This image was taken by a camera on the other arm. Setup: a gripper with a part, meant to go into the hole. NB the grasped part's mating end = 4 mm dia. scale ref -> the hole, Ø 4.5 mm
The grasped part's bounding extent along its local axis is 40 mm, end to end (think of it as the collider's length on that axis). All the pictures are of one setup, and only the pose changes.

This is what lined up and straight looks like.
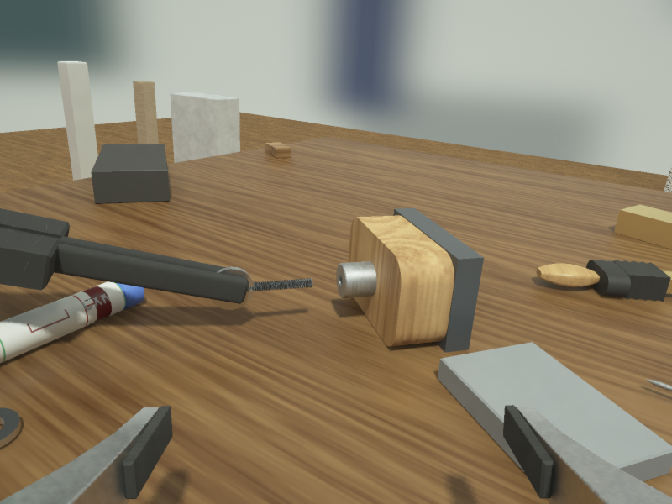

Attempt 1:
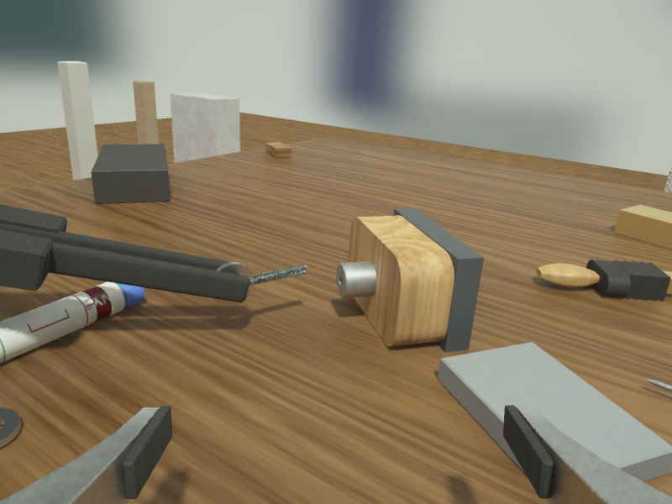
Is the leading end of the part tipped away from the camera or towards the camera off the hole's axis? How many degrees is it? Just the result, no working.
16° away
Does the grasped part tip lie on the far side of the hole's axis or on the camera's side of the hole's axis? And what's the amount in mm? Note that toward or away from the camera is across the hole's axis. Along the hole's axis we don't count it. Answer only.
4.8 mm to the far side
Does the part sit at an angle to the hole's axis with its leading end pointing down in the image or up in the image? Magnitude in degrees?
7° up
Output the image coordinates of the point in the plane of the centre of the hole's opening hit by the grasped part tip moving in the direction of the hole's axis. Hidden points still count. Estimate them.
[336, 267]
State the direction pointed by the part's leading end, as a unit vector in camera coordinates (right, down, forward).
[0.84, -0.16, 0.52]
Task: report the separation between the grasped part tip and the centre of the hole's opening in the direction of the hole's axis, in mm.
13.3

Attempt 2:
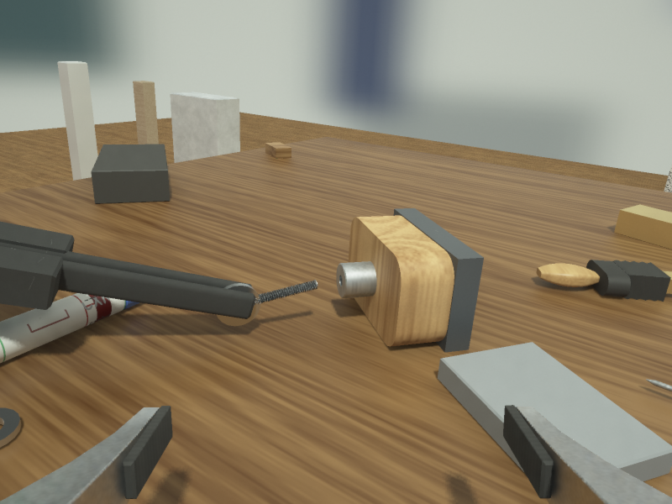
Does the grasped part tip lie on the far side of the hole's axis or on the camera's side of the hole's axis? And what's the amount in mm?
2.2 mm to the camera's side
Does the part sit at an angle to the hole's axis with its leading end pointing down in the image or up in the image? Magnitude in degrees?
10° up
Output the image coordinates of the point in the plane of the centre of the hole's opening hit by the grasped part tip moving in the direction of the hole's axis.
[342, 282]
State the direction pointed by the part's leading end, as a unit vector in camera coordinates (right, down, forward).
[0.94, -0.23, 0.27]
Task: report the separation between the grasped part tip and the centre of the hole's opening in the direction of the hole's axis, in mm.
10.6

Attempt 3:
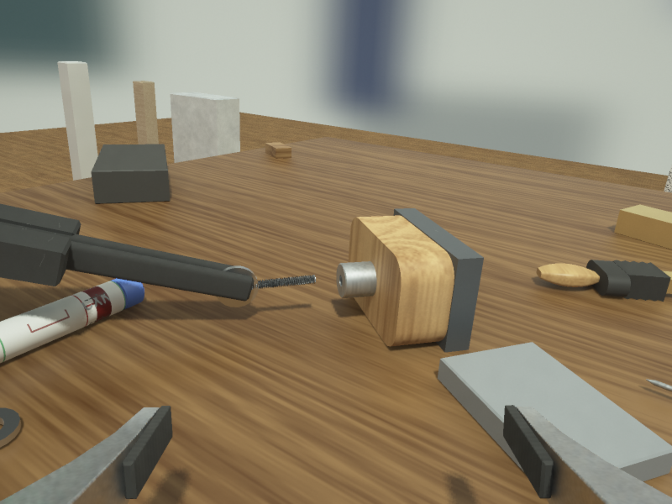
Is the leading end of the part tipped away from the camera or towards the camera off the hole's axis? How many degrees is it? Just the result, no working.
3° towards
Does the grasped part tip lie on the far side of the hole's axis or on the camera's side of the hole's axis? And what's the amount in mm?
4.8 mm to the far side
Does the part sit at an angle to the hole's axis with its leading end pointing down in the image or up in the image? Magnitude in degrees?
2° up
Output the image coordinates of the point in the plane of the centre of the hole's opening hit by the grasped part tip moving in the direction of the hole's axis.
[337, 277]
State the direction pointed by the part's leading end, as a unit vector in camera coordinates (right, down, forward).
[0.97, -0.08, 0.22]
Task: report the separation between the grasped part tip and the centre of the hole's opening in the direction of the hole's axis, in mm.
9.5

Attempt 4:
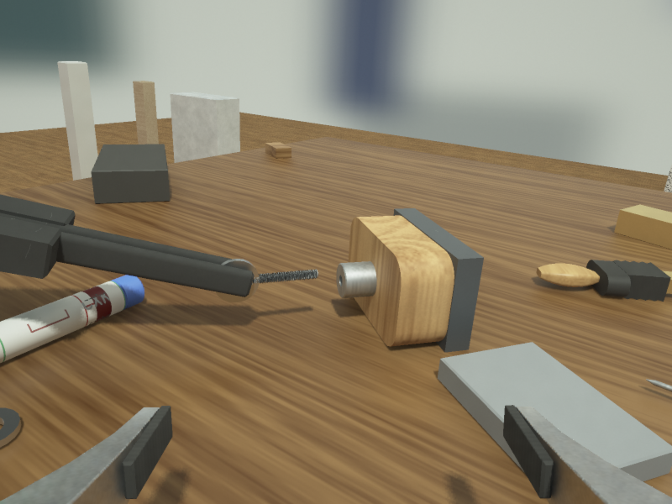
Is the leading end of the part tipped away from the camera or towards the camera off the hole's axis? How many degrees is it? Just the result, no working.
2° away
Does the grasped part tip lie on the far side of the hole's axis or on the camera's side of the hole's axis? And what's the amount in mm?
2.8 mm to the camera's side
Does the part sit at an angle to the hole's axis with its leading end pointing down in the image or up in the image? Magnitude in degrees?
1° up
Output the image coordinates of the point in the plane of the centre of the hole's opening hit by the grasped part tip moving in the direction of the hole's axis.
[342, 272]
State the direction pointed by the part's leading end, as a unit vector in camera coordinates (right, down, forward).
[0.95, -0.07, 0.31]
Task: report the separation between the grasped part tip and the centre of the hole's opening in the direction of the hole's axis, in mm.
10.3

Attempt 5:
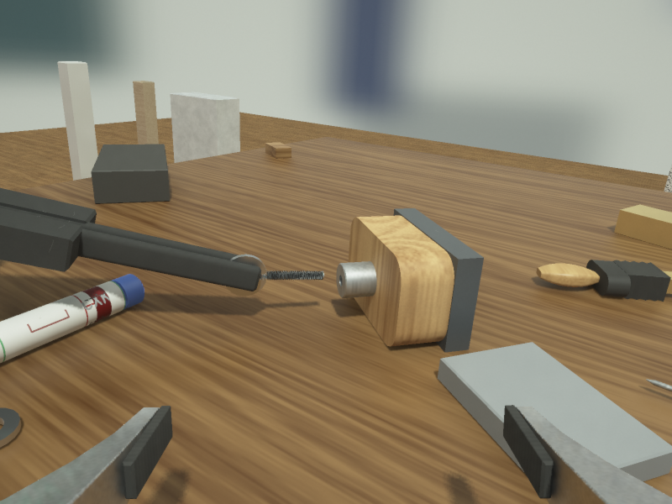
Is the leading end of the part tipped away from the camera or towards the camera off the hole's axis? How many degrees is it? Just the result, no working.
1° towards
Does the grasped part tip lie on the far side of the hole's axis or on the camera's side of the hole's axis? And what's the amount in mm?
4.6 mm to the far side
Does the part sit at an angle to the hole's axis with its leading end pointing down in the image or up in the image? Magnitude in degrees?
4° down
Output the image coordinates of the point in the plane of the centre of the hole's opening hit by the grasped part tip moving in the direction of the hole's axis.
[337, 274]
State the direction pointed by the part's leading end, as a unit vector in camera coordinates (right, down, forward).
[0.97, 0.02, 0.25]
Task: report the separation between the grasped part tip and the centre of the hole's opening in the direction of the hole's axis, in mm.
6.1

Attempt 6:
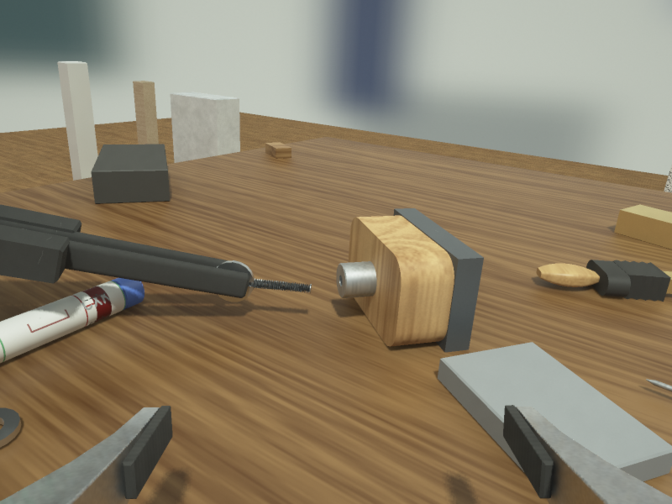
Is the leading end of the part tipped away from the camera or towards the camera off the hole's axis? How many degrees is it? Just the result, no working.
17° towards
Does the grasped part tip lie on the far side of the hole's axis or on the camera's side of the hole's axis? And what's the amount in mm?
1.9 mm to the far side
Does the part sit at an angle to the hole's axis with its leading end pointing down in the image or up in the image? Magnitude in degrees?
9° down
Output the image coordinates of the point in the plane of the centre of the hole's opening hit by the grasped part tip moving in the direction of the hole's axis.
[339, 286]
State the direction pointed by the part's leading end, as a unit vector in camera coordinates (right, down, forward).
[1.00, 0.09, -0.03]
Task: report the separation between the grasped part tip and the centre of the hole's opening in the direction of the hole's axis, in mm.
12.0

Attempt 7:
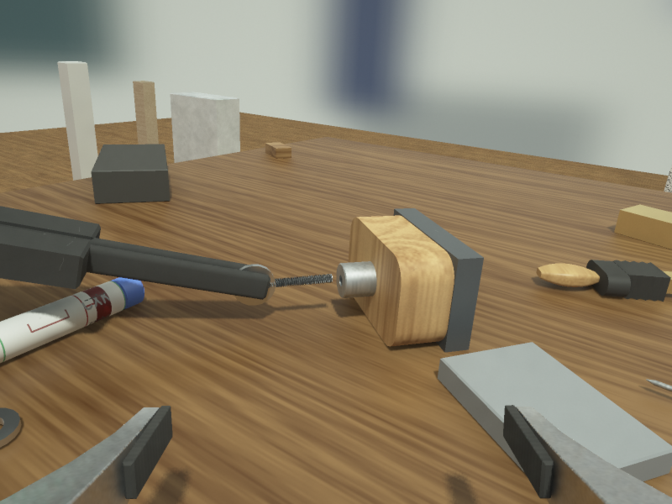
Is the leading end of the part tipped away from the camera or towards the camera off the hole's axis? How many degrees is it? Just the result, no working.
3° towards
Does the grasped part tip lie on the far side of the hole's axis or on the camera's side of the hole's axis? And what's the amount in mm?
3.1 mm to the far side
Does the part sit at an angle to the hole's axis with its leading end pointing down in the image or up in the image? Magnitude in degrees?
1° up
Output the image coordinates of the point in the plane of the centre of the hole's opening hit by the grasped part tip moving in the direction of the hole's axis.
[338, 277]
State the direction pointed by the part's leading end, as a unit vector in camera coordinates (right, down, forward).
[0.97, -0.07, 0.21]
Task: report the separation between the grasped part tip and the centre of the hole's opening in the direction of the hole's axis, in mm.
2.9
